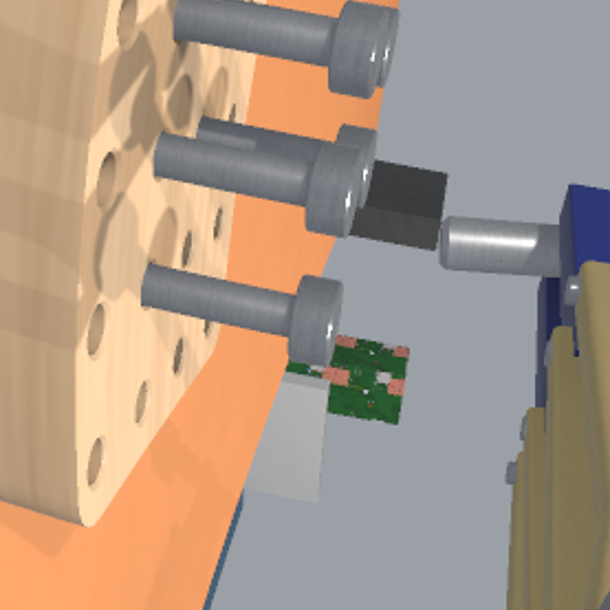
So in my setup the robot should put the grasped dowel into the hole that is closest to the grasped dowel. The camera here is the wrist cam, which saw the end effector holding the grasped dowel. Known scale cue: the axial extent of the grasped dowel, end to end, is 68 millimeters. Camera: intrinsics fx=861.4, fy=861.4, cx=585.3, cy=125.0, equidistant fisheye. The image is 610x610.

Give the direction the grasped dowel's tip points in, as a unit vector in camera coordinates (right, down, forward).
[-0.97, -0.10, -0.22]

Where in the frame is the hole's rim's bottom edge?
(104, 207)

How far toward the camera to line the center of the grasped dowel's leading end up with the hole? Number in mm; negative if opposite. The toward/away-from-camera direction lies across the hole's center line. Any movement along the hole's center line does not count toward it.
1.2

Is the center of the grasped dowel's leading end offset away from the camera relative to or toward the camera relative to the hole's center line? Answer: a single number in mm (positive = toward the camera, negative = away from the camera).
-1.2

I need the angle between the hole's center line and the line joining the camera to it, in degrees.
68.8°

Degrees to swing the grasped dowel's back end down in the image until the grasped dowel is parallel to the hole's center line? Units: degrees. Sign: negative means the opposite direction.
5.5

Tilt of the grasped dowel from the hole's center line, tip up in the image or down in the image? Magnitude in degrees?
Down, 5.5°

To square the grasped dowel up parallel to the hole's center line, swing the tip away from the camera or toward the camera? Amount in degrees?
Away, 2.7°

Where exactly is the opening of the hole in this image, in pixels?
(109, 180)

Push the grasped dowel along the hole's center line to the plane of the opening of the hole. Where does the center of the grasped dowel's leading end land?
(112, 175)

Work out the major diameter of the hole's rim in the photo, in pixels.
56 px

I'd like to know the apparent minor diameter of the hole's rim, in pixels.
19 px

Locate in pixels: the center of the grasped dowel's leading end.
(440, 242)

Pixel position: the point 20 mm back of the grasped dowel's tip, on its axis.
(537, 249)

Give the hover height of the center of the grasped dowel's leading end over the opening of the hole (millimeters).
71.3 mm

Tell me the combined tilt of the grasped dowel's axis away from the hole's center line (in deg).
6.1°
